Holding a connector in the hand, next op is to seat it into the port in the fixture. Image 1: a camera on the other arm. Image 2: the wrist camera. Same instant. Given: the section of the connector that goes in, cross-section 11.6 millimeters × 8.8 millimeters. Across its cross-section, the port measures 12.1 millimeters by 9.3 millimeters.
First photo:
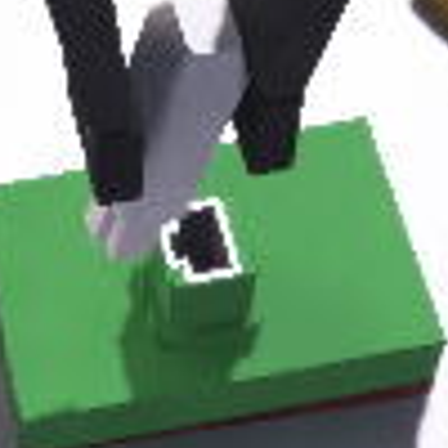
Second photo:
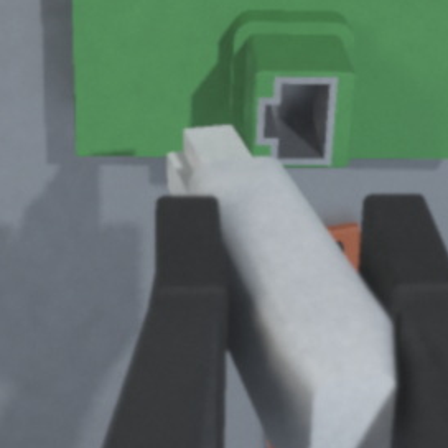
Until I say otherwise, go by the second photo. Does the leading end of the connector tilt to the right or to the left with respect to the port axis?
Left
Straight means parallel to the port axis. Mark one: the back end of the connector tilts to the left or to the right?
right
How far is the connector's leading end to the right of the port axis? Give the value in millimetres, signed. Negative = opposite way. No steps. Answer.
-14.5
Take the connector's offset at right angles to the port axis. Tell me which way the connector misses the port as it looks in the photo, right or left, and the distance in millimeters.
Left, 14.5 millimeters
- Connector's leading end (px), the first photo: [121, 227]
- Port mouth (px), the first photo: [203, 240]
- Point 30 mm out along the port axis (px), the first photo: [213, 151]
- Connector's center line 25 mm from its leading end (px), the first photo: [155, 144]
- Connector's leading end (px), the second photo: [206, 165]
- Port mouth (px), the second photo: [303, 121]
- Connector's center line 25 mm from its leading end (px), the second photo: [257, 255]
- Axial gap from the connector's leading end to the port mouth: 12.3 mm
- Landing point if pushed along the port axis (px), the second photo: [203, 127]
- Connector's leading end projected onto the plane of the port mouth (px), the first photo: [119, 261]
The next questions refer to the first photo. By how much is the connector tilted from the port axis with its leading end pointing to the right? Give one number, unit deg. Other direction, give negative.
-11
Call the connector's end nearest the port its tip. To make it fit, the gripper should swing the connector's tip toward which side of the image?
Right
